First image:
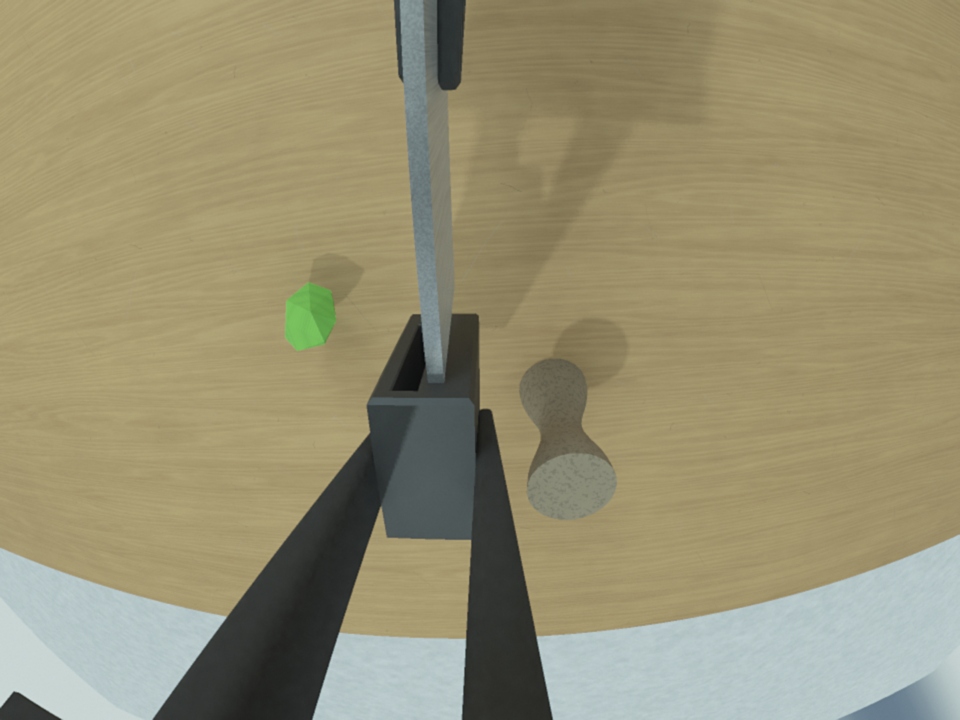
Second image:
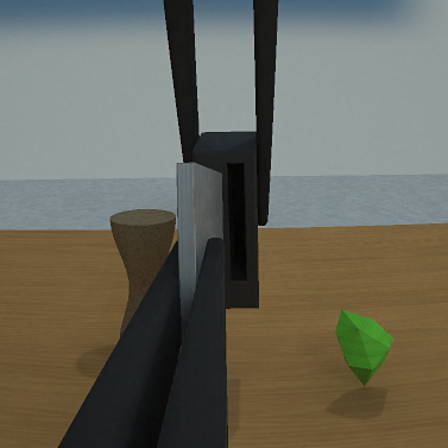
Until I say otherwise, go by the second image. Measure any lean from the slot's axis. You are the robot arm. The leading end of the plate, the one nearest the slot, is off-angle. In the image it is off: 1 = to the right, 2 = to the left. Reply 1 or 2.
1
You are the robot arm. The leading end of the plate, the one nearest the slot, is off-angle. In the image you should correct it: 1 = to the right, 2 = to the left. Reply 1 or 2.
2
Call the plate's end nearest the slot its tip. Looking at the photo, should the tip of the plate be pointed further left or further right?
It should be pointed further left.
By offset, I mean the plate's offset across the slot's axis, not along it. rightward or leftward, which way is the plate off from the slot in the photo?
leftward
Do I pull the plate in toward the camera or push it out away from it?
Pull it in toward the camera, 2.5 mm.
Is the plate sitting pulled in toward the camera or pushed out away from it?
Pushed out away from the camera, 2.5 mm.
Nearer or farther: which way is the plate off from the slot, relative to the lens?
Farther
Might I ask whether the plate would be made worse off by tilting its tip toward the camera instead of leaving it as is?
No
